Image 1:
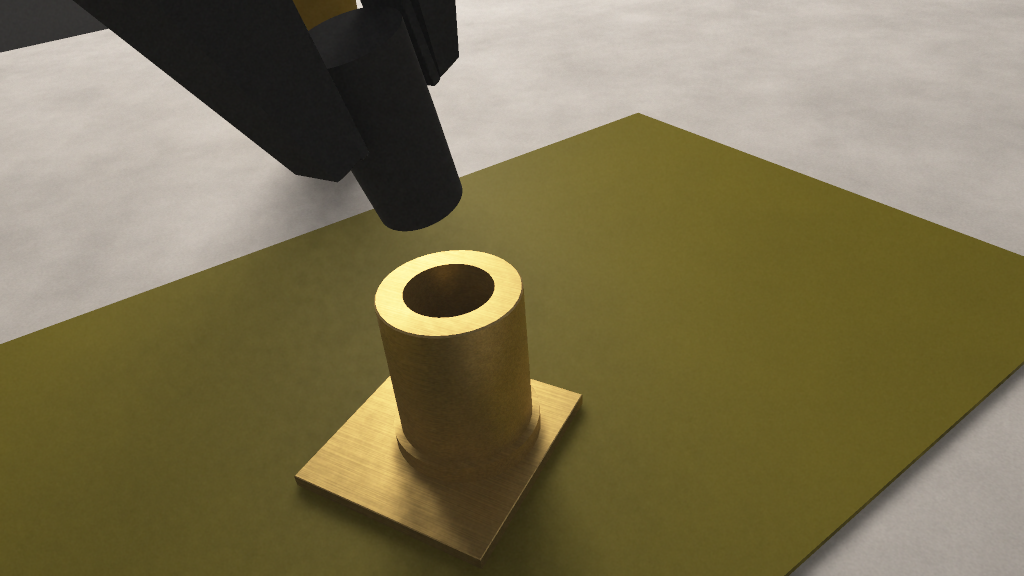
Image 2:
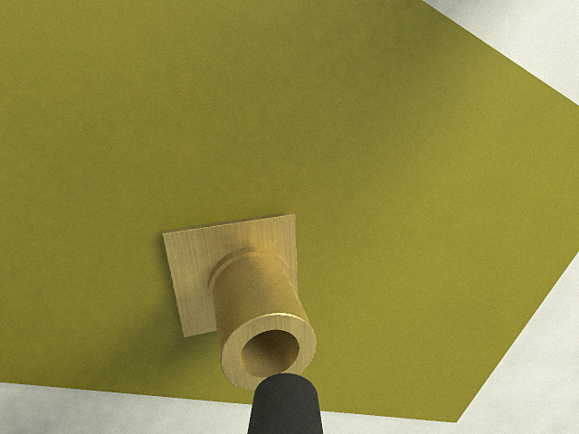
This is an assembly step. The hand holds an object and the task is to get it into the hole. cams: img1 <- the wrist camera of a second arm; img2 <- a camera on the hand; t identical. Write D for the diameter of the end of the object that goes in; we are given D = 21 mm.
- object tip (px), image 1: (420, 201)
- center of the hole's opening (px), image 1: (448, 289)
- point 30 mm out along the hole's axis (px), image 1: (431, 173)
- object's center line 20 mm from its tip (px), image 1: (385, 125)
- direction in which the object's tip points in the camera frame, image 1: [0.26, 0.67, 0.69]
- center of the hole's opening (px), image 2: (270, 354)
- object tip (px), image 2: (285, 398)
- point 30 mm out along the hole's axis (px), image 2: (292, 431)
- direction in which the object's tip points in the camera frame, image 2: [0.01, -0.32, 0.95]
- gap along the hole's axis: 22 mm
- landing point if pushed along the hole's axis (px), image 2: (270, 345)
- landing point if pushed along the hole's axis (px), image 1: (434, 284)
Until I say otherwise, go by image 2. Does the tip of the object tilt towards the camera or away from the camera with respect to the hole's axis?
away
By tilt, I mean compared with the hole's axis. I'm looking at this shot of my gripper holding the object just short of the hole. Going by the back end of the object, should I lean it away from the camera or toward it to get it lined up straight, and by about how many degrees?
Away from the camera, 7°
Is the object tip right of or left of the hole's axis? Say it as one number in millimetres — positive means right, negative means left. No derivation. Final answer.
1
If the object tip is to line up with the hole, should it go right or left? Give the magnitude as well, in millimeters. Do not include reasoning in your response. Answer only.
1 mm left
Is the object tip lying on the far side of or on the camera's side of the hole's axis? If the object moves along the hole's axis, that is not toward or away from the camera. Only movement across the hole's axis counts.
camera's side
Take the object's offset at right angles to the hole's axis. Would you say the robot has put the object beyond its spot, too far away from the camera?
No
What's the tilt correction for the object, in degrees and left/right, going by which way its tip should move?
14° left
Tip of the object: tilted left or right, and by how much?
Right by 14°
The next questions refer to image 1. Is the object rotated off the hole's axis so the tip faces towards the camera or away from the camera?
away
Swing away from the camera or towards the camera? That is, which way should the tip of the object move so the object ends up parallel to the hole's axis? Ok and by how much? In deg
9 deg towards
